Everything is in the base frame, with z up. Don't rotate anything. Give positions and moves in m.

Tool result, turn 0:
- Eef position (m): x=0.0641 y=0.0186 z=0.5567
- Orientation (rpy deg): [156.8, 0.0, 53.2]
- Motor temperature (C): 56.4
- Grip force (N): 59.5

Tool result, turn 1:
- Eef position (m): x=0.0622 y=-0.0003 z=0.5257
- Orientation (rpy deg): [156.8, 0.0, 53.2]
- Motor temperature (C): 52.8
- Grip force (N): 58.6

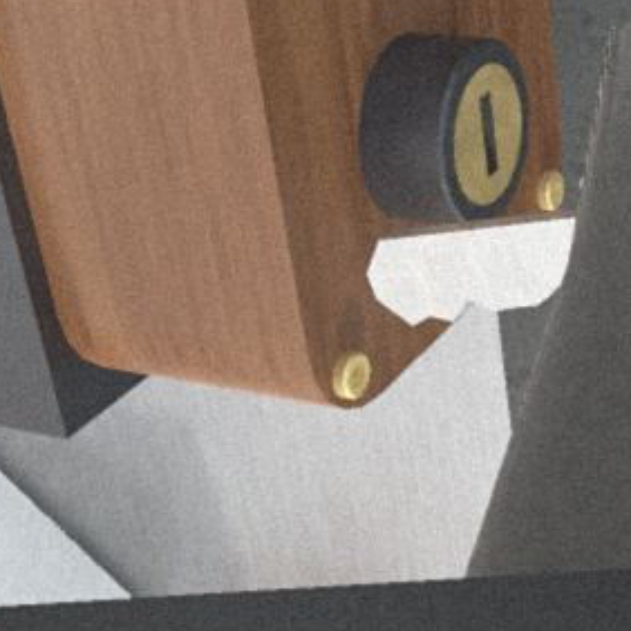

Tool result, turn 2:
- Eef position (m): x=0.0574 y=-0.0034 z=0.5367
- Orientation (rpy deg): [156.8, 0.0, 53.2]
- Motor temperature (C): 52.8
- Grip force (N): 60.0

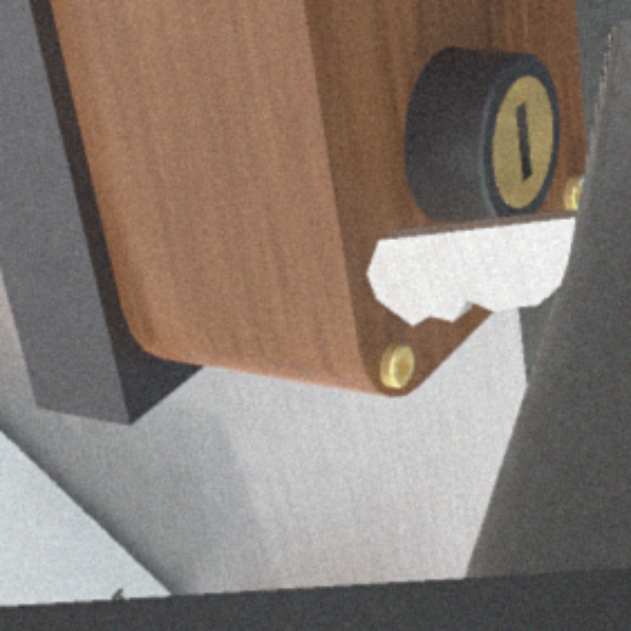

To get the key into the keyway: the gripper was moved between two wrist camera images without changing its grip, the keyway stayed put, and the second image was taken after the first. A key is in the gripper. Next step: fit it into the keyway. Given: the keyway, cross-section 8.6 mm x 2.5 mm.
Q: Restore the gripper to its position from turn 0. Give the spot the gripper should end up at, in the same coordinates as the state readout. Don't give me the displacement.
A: x=0.0641 y=0.0186 z=0.5567
